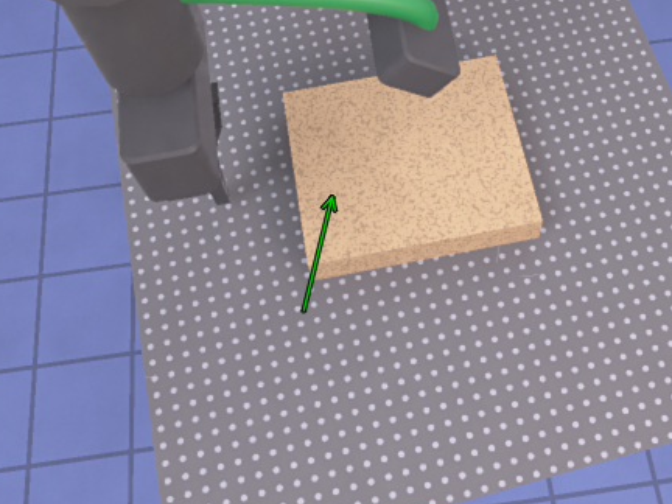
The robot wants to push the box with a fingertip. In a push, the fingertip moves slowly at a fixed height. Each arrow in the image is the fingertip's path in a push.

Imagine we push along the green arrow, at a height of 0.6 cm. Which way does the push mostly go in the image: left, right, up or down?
up

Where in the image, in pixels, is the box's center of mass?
(408, 163)

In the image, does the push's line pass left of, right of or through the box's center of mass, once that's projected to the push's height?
Left of it

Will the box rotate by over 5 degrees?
Yes.
